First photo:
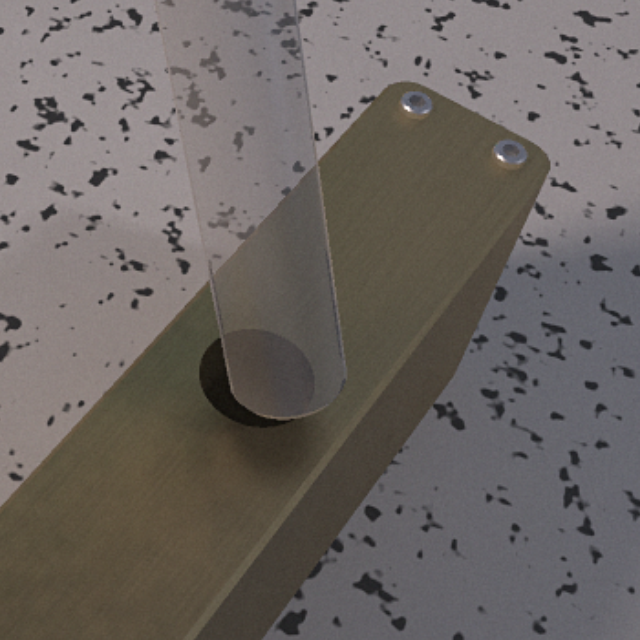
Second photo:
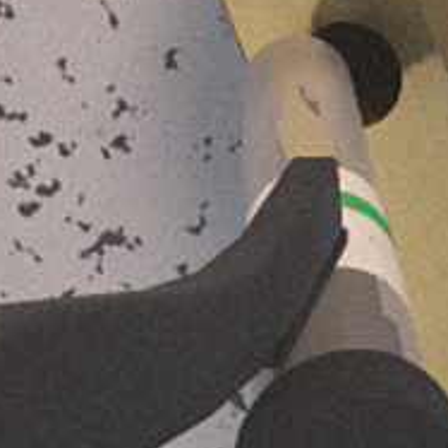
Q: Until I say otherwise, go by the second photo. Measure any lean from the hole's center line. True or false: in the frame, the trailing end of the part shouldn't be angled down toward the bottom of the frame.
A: False

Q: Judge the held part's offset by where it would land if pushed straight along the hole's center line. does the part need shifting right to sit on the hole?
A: yes

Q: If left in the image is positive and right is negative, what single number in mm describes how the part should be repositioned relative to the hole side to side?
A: -5 mm

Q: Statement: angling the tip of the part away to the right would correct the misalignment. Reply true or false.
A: true
